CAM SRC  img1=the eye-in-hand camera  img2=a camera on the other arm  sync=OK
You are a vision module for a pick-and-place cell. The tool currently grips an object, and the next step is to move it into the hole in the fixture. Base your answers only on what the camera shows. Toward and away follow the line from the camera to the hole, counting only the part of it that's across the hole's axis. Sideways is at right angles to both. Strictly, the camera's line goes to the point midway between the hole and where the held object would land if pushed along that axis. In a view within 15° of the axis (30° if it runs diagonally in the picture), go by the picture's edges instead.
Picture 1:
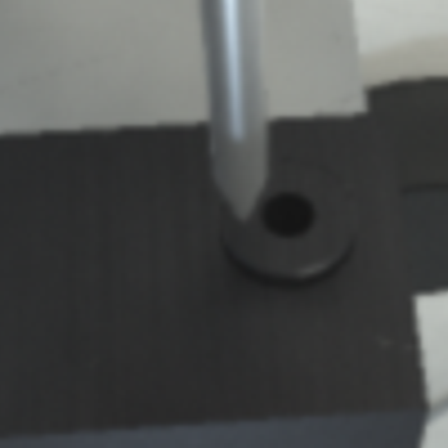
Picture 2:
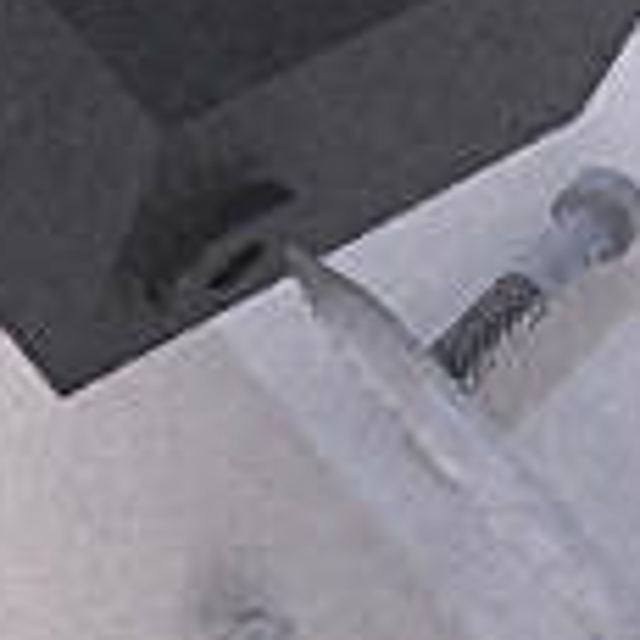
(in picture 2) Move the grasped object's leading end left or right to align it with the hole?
Left

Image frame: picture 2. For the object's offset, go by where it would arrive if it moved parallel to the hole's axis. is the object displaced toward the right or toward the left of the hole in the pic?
toward the right
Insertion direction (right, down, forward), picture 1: [-0.02, 0.42, 0.91]
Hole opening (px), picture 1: (288, 214)
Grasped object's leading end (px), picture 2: (287, 246)
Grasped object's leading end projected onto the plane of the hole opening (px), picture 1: (242, 222)
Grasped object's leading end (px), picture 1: (242, 217)
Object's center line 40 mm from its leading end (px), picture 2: (602, 597)
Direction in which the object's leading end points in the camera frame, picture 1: [-0.02, 0.42, 0.91]
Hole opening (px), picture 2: (236, 267)
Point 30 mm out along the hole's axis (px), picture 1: (287, 25)
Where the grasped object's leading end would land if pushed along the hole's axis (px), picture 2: (281, 240)
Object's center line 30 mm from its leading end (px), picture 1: (232, 27)
